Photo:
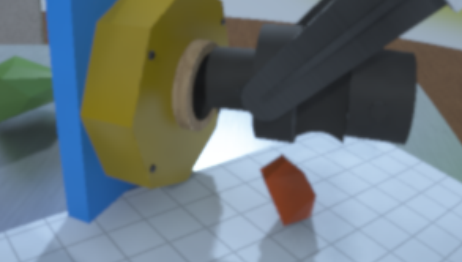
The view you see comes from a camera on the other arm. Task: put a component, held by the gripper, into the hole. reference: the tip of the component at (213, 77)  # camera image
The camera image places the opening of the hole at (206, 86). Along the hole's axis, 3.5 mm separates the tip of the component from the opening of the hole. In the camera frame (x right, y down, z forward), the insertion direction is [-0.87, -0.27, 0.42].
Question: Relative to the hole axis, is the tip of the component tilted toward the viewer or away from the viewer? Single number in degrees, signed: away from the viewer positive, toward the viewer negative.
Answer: -6
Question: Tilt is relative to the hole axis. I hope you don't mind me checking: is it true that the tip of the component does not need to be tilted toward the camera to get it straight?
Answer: Yes
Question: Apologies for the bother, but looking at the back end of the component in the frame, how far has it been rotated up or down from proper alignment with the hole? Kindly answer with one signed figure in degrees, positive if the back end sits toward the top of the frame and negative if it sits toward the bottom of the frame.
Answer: +6°
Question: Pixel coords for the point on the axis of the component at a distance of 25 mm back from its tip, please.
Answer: (262, 81)
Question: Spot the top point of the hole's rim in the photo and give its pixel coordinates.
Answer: (213, 52)
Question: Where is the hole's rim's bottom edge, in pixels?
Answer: (200, 121)
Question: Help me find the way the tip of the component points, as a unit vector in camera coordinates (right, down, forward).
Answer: [-0.93, -0.14, 0.35]
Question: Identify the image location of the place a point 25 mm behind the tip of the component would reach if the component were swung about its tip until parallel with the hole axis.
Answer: (260, 86)
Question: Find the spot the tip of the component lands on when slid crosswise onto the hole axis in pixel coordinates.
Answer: (213, 88)
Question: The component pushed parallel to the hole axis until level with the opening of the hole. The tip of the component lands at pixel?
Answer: (207, 76)
